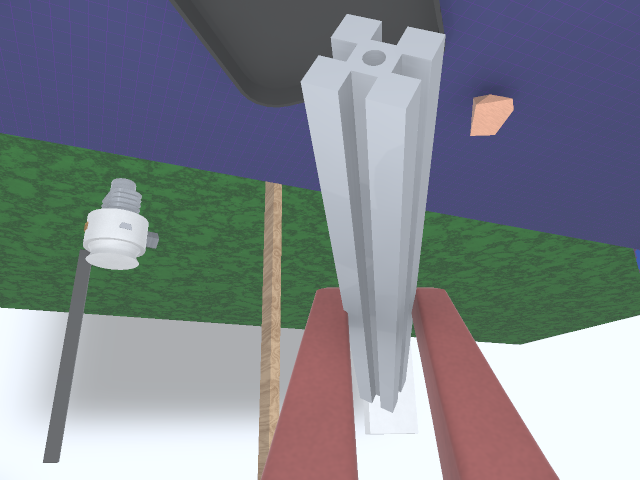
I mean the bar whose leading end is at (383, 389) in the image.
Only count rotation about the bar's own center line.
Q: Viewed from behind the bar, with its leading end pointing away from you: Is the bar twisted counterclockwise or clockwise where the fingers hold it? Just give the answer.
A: Clockwise
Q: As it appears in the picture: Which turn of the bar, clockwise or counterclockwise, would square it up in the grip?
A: Counterclockwise
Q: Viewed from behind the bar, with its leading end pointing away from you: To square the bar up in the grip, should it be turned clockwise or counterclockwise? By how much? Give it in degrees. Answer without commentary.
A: Counterclockwise, 26°
